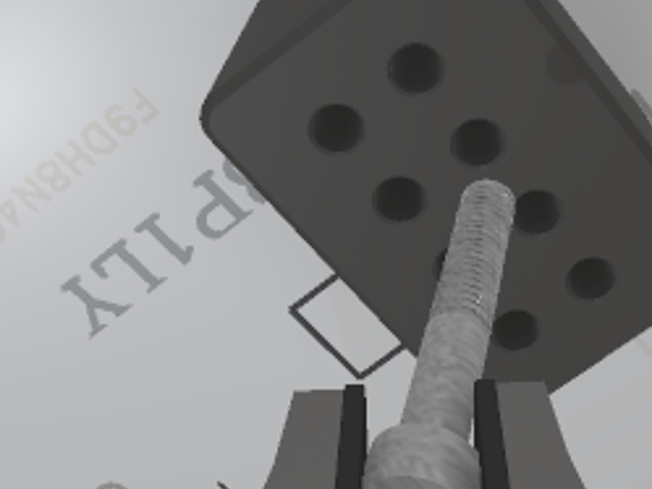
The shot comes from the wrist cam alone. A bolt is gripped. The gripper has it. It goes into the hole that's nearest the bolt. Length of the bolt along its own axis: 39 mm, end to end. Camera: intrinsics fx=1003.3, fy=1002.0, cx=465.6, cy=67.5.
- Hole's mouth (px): (478, 144)
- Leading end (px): (489, 200)
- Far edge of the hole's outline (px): (482, 166)
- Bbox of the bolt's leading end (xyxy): [462, 178, 515, 221]
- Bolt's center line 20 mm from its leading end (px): (457, 332)
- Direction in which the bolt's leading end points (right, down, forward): [0.16, -0.49, 0.86]
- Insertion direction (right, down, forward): [-0.06, -0.32, 0.95]
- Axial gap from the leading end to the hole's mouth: 0.0213 m
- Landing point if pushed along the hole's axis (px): (475, 126)
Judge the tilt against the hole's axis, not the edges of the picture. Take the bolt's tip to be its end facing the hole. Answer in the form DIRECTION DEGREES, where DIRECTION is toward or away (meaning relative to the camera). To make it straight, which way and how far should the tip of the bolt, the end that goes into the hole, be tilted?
away 9
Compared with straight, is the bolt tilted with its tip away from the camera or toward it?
It's tilted with its tip toward the camera.
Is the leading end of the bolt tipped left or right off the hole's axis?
Right
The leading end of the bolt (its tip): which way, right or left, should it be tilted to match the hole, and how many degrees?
Left, 14°
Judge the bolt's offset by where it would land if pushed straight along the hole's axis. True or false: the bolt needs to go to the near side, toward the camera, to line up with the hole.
False
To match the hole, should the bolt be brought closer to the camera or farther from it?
Farther
